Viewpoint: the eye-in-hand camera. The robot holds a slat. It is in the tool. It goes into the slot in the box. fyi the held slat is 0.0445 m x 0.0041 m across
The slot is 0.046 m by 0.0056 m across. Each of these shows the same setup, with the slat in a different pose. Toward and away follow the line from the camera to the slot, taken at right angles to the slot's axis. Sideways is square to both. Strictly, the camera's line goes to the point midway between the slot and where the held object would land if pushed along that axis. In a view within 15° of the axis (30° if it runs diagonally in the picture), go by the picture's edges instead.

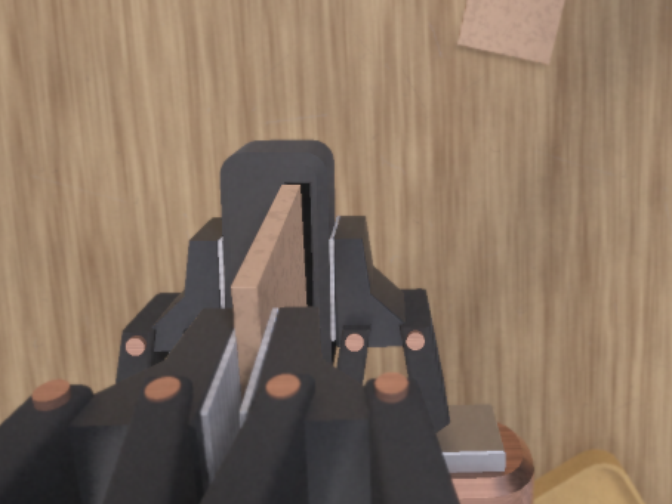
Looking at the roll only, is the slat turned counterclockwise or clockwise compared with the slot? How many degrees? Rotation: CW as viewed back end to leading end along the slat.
0°
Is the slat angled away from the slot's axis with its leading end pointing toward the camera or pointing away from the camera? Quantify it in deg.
Toward, 8°

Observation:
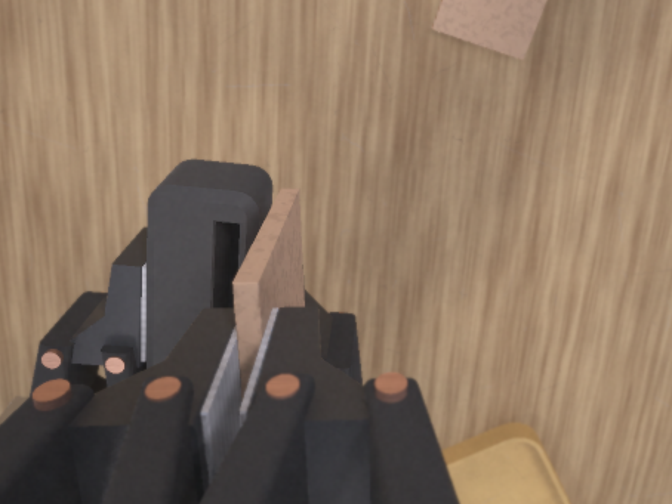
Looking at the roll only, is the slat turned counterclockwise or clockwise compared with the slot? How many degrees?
Counterclockwise, 7°
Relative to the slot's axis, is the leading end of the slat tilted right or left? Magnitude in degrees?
Right, 1°
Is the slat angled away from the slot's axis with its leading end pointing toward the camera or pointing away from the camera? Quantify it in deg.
Away, 2°

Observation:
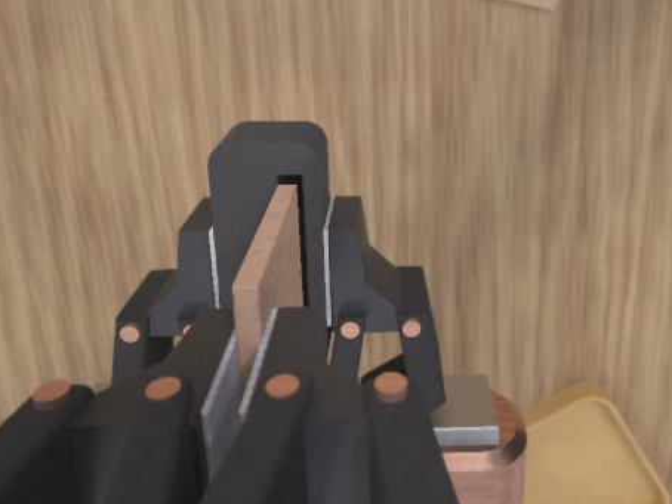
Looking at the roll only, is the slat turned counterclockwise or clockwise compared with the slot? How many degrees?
0°
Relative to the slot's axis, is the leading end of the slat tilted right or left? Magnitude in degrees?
0°
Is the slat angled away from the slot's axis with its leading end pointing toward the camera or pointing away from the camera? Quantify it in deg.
0°

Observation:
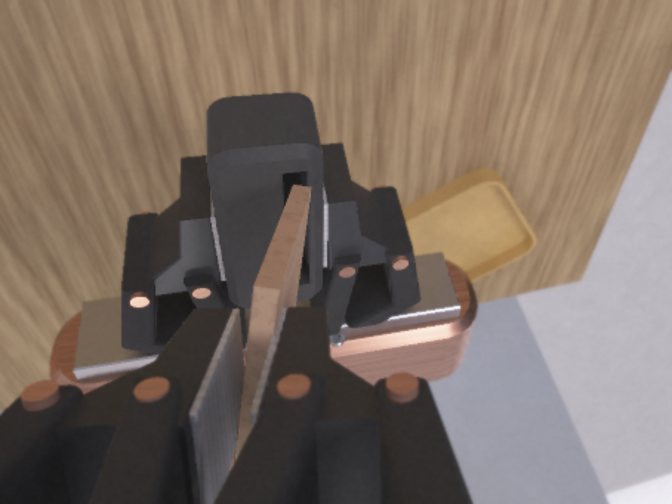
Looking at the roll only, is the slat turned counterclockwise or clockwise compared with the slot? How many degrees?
Clockwise, 8°
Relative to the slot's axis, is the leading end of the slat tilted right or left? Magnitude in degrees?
Right, 11°
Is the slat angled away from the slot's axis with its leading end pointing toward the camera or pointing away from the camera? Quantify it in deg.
Away, 27°

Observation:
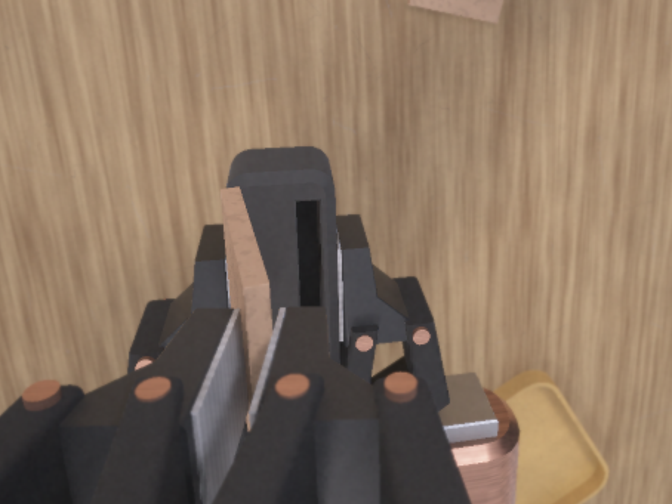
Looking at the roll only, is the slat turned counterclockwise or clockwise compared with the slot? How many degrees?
0°
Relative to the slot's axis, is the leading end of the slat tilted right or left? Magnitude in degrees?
Left, 9°

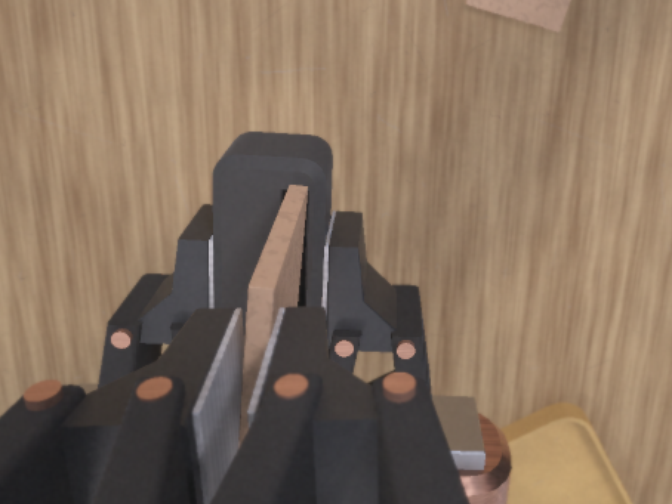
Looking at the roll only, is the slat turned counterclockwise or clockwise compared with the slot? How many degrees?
Clockwise, 3°
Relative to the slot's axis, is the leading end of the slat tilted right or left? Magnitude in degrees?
0°
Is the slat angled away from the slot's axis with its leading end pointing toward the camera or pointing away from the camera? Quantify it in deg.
0°

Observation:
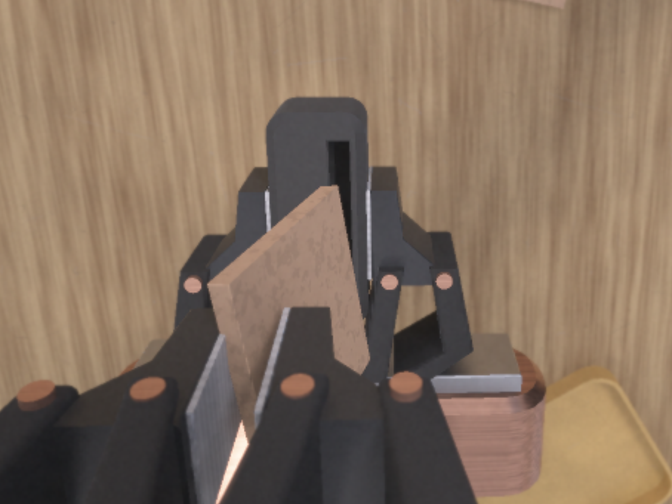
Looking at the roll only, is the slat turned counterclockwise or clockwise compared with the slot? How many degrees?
Counterclockwise, 9°
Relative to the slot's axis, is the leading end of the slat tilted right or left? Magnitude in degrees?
Right, 18°
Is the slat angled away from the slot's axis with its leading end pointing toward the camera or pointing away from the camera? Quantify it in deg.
Toward, 5°

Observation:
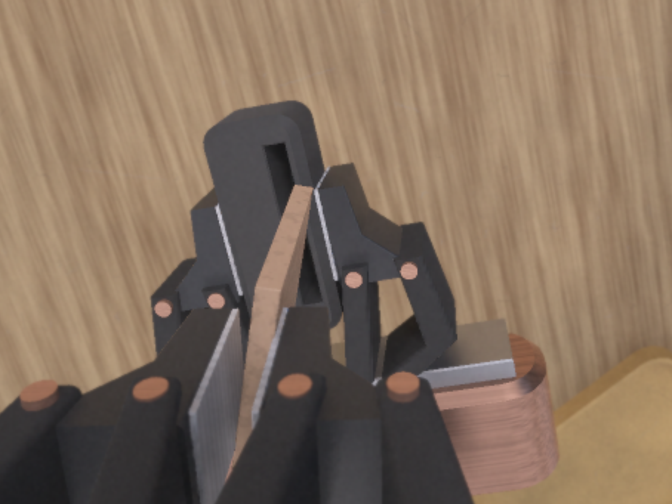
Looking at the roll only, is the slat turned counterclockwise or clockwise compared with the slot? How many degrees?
Clockwise, 21°
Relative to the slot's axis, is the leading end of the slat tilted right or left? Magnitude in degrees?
Left, 4°
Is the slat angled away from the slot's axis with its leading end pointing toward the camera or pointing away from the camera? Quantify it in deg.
Toward, 1°
